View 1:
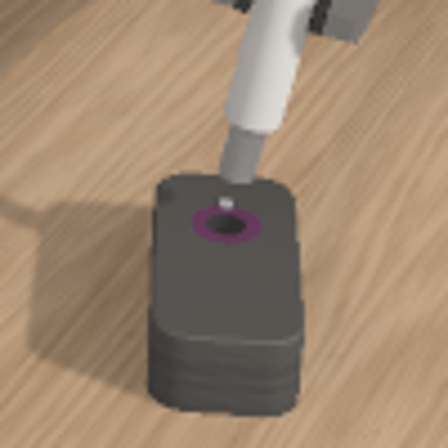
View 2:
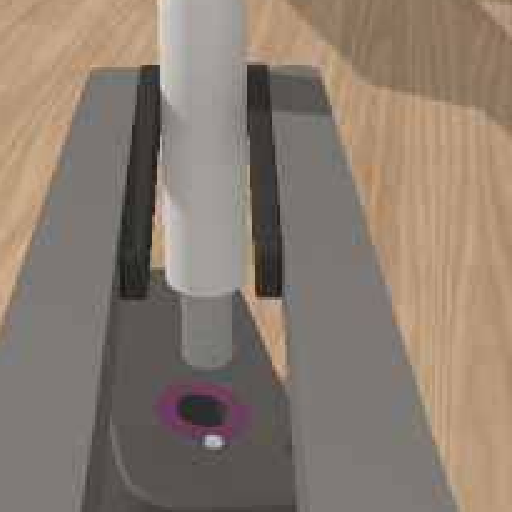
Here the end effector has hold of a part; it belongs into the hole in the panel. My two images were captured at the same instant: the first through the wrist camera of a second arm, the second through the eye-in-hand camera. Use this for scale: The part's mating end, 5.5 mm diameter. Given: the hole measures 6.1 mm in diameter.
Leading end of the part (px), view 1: [234, 178]
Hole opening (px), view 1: [225, 224]
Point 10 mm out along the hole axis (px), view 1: [230, 168]
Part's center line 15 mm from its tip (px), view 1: [258, 94]
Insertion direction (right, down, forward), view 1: [0.01, 0.90, 0.43]
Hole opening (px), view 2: [202, 410]
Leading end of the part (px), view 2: [207, 359]
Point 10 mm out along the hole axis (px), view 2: [216, 334]
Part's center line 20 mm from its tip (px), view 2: [205, 200]
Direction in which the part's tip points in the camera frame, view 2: [0.01, 0.92, 0.39]
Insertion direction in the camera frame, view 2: [-0.16, 0.92, 0.34]
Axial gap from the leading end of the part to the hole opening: 8 mm
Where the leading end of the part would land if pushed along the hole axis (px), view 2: [197, 416]
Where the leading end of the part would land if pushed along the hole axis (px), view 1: [231, 221]
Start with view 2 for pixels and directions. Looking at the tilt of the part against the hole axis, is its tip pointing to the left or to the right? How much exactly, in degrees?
9° right
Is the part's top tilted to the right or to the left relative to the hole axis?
Left
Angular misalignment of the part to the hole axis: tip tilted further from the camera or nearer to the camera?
Further
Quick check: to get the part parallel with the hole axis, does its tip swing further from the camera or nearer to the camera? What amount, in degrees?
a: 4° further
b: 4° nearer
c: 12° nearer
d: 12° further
b
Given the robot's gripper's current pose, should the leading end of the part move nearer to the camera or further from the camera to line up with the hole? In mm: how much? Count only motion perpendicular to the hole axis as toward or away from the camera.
1 mm further
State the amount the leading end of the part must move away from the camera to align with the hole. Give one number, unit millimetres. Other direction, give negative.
+1
